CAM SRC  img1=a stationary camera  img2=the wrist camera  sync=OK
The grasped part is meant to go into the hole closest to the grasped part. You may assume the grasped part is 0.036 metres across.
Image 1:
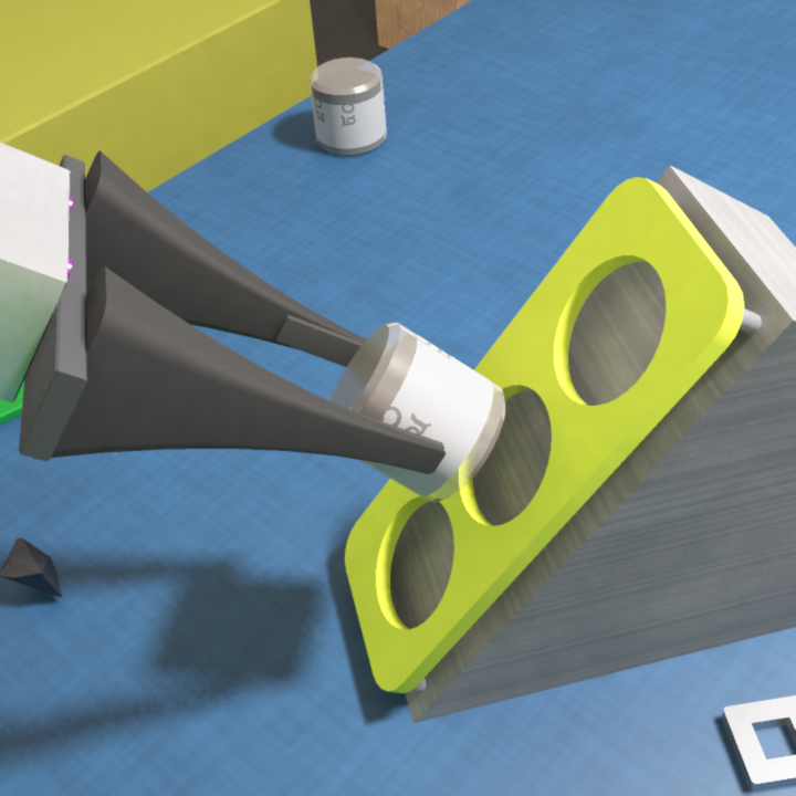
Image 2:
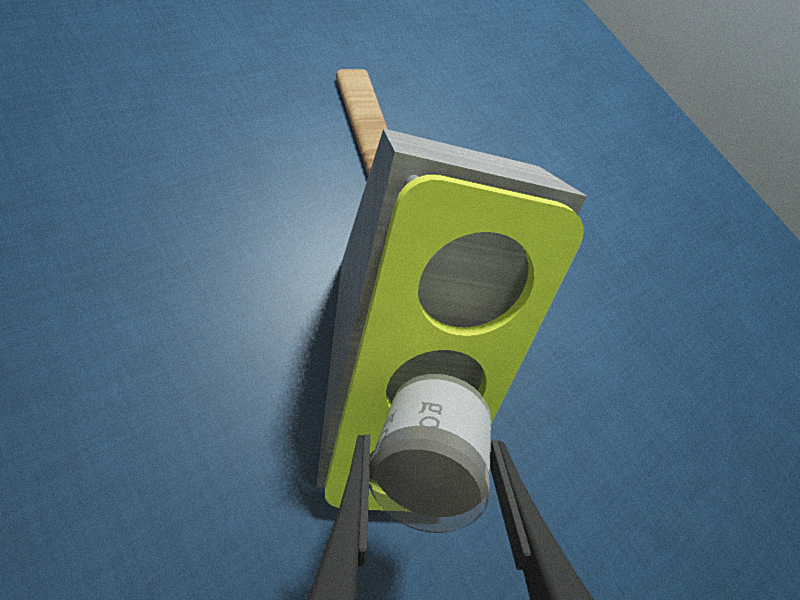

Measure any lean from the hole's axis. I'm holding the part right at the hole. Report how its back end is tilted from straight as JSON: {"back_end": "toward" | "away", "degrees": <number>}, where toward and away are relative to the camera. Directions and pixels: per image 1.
{"back_end": "away", "degrees": 15}

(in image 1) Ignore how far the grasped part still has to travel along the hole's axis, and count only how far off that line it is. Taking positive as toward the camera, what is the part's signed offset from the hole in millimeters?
-1 mm

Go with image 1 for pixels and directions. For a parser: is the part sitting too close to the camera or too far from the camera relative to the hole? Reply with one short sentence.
It is too far from the camera.

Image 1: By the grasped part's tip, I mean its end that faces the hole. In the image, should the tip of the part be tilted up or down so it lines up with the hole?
up

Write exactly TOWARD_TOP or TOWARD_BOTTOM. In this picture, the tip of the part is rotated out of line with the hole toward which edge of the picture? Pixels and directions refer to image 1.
TOWARD_BOTTOM
